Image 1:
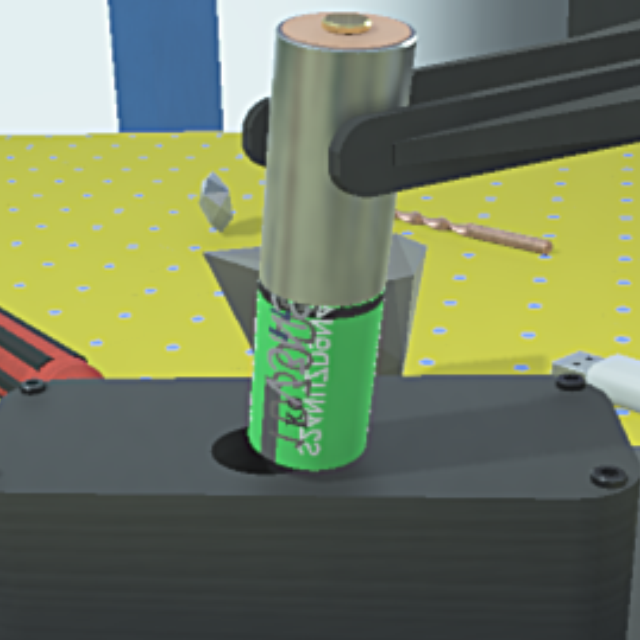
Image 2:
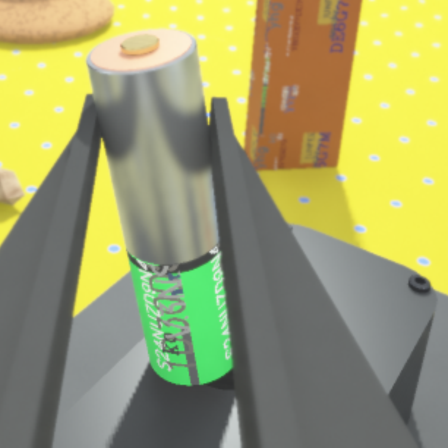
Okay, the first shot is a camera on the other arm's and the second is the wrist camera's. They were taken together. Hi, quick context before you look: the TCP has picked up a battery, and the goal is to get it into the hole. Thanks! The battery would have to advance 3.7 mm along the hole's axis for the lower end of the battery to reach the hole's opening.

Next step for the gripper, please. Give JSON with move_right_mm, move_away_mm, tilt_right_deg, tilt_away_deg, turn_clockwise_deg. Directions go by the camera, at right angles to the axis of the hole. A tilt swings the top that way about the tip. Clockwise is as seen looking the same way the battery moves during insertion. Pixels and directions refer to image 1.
{"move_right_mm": -6.1, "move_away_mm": 4.1, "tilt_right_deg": -6, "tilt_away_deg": 9, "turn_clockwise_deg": 0}
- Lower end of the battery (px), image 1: (306, 437)
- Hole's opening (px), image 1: (268, 448)
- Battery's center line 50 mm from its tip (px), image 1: (335, 138)
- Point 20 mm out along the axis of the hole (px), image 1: (263, 334)
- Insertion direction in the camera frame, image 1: [0.09, 0.92, 0.38]
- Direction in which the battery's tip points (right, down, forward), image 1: [0.01, 0.85, 0.53]
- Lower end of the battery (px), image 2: (194, 350)
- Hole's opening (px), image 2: (225, 354)
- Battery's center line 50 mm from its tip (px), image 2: (155, 129)
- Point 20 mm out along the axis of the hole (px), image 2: (232, 275)
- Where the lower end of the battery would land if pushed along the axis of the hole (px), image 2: (193, 364)
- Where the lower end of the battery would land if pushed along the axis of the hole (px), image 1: (307, 458)
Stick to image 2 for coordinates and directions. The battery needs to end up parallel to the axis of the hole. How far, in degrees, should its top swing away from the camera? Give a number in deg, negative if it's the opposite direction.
1
